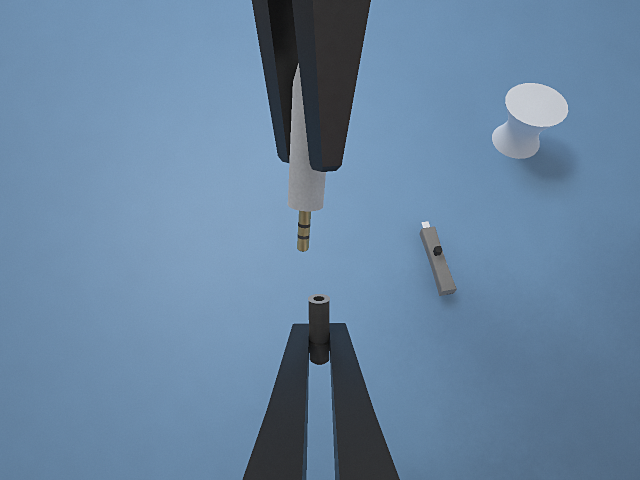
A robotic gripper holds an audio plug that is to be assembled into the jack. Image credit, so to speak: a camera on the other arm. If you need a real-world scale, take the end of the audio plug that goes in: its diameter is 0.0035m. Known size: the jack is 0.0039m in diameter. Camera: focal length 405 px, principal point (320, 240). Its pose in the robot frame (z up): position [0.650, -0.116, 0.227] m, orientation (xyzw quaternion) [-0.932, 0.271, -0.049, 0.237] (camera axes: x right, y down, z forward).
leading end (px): (302, 250)
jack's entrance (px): (318, 298)
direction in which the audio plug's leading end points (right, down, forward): [-0.07, 0.91, 0.40]
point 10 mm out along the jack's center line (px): (318, 270)
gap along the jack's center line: 21.0 mm
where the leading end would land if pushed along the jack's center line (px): (304, 314)

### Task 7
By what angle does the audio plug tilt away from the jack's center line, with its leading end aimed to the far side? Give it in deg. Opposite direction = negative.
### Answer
7.2

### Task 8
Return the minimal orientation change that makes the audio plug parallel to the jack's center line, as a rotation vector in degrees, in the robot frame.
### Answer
[-8, 1, 4]

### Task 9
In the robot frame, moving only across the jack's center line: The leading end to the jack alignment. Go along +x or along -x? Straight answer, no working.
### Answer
+x

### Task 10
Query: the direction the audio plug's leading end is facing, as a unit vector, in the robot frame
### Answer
[-0.41, -0.47, -0.78]

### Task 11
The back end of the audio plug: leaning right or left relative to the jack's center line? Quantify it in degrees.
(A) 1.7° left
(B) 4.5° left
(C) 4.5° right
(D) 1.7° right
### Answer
C

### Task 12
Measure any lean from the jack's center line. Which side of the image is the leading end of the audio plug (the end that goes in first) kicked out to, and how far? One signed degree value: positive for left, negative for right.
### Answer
4.5°

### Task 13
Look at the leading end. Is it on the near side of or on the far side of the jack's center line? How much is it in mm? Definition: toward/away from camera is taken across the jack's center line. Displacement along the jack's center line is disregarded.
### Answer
near side, 10.9 mm

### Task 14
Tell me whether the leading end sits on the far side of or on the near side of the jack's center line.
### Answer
near side
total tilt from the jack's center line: 8.5°
